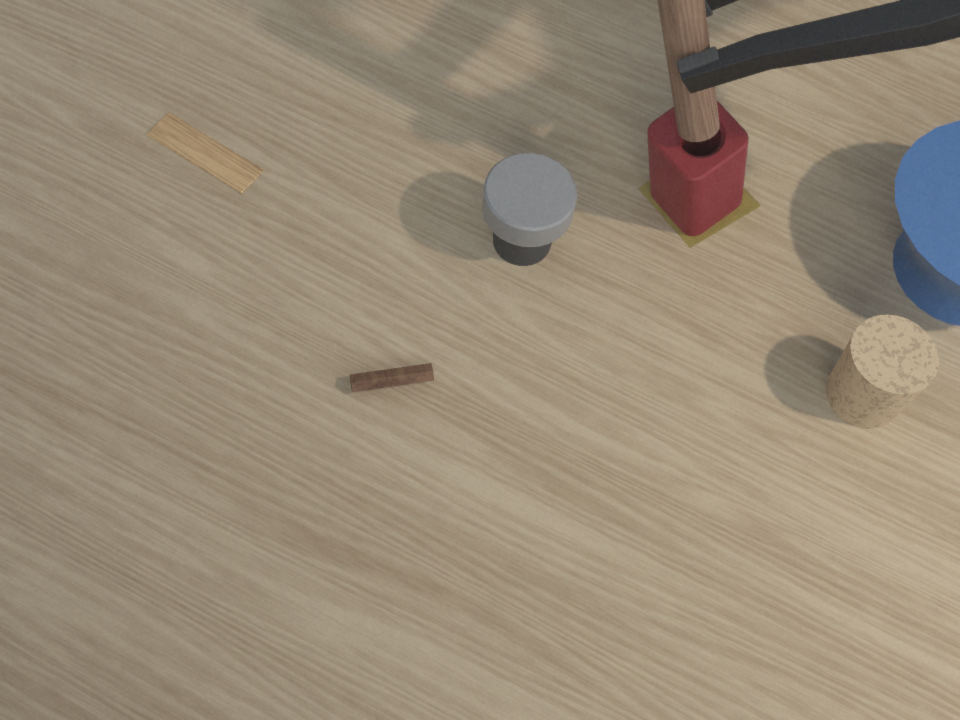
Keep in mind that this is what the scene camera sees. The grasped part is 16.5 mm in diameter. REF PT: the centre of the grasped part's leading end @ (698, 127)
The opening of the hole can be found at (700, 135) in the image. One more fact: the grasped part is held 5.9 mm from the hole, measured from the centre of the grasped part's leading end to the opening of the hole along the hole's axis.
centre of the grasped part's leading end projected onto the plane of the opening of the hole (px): (698, 134)
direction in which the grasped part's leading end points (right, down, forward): [0.24, 0.62, 0.75]
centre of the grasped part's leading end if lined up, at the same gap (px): (700, 128)
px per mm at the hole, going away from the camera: 2.2

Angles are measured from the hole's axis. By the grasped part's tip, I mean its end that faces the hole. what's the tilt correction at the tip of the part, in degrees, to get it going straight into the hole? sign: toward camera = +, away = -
-20°

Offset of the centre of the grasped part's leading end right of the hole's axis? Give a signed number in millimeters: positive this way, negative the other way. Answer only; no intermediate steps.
-0.8

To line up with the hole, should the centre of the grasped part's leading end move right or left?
right

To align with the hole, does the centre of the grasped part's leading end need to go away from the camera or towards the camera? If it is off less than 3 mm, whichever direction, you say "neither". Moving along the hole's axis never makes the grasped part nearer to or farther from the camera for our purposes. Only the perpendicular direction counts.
neither
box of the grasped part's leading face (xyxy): [677, 113, 719, 141]

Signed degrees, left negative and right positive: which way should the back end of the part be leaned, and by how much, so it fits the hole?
+7°

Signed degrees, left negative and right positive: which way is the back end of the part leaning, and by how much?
-7°
